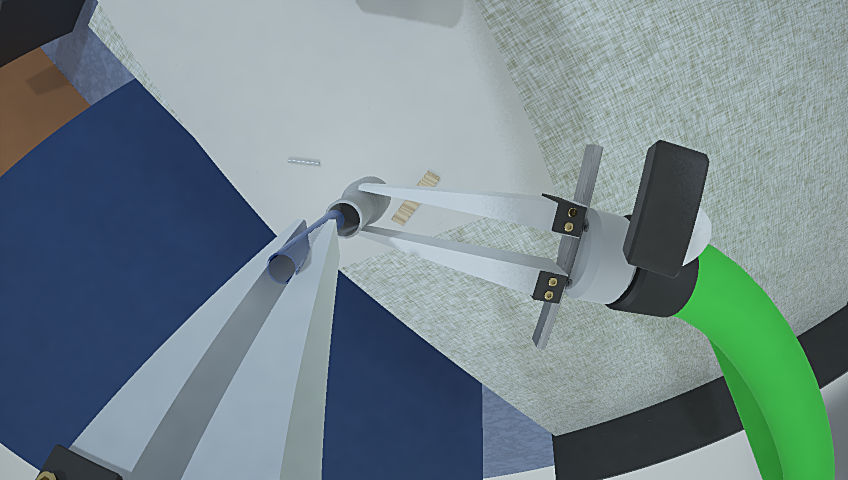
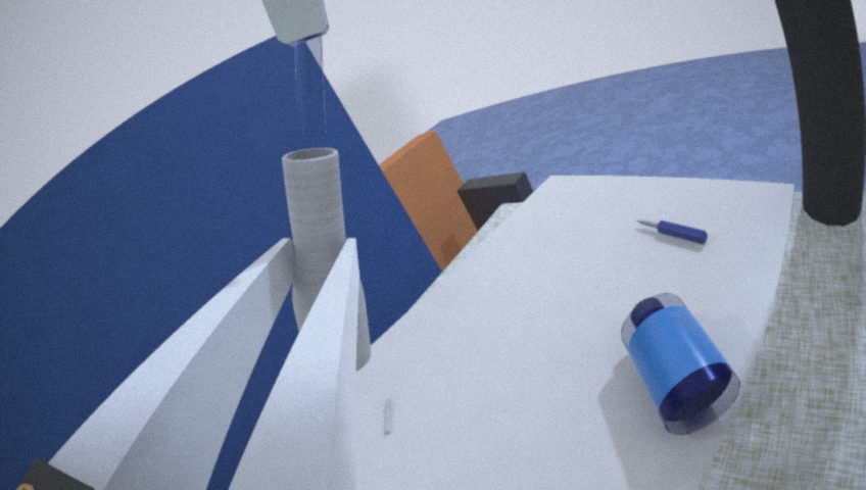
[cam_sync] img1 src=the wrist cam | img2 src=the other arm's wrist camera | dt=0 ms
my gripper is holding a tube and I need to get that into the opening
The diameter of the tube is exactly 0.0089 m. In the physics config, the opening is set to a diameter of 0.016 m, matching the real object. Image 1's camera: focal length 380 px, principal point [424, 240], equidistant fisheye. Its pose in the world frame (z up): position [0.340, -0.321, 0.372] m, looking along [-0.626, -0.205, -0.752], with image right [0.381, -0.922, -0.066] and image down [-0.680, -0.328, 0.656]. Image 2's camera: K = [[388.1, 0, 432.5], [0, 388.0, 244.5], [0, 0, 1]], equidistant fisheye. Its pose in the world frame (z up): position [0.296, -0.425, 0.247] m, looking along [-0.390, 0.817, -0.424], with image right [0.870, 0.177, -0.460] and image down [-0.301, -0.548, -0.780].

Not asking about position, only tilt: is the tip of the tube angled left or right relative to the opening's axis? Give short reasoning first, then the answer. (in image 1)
Tip at [334, 219]
50 mm back along its center line: [305, 246]
If it were straight, that would be at [298, 248]
The difference has a component of 7.1 px right
At about 2.88 px/mm, that's 7.1 / 2.88 = 2.5 mm
Its back end leans asin(2.5 / 50) = 3° that way, so its tip points left
Answer: left
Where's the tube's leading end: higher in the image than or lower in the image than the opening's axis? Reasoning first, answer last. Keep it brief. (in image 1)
Tip at [334, 219], opening at [343, 219]
Gap along the axis ≈ 6.3 mm
Pushed straight in, it lands at [338, 217]
Its miss has a component of 2.7 px up in the image
Scale that way ≈ 2.12 px/mm
Offset = 2.7 / 2.12 = 1.3 mm
Answer: higher
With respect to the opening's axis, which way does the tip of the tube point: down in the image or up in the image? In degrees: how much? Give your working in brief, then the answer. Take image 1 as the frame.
Tip at [334, 219]
50 mm back along its center line: [305, 246]
If it were straight, that would be at [298, 248]
The difference has a component of 1.9 px up in the image
At about 3.01 px/mm, that's 1.9 / 3.01 = 0.6 mm
Its back end leans asin(0.6 / 50) = 1° that way, so its tip points down in the image
Answer: down, 1 degree
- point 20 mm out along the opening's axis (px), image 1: [332, 228]
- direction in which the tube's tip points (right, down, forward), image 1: [-0.03, -0.23, 0.97]
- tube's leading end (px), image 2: [312, 133]
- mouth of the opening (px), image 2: [309, 153]
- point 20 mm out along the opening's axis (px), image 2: [305, 92]
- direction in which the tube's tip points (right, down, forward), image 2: [-0.02, 0.88, 0.48]
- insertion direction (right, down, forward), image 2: [0.00, 0.90, 0.44]
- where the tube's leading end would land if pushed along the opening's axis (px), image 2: [314, 152]
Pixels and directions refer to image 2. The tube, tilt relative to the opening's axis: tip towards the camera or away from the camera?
away
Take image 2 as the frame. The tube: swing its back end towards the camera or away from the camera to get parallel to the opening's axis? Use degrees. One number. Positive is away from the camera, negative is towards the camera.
3
